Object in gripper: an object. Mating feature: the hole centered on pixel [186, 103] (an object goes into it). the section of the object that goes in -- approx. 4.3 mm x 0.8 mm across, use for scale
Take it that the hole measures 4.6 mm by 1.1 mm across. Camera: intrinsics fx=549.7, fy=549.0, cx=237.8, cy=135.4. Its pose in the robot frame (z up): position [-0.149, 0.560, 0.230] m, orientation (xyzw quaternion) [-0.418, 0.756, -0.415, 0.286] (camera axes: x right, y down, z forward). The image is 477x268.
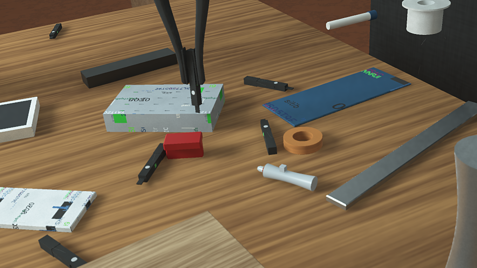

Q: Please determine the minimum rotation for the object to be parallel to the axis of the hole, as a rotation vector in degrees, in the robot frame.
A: [-4, -6, 0]
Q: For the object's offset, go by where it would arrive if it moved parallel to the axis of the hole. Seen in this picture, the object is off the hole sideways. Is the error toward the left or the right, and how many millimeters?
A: Toward the right, 8.7 mm
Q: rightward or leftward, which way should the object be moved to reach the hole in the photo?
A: leftward
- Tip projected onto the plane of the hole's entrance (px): (198, 115)
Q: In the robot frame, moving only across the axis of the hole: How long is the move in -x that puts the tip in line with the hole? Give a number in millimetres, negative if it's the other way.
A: -26.9
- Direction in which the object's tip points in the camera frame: [0.07, 0.92, 0.38]
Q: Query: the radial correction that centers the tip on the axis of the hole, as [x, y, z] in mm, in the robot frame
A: [26.9, -1.3, 0.0]
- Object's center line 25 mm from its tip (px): (194, 84)
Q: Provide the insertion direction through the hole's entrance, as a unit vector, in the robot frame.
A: [0.00, 0.00, -1.00]
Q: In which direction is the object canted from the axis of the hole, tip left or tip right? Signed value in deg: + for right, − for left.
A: -2
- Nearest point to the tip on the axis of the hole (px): (186, 101)
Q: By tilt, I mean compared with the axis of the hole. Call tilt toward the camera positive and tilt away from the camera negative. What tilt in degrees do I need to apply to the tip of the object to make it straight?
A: -7°
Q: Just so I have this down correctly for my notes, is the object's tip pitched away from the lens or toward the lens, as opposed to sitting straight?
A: Toward
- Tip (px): (197, 112)
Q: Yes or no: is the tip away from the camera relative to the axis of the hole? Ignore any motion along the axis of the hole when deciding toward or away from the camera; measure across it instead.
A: No
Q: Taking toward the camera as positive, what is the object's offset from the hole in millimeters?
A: 25.4 mm
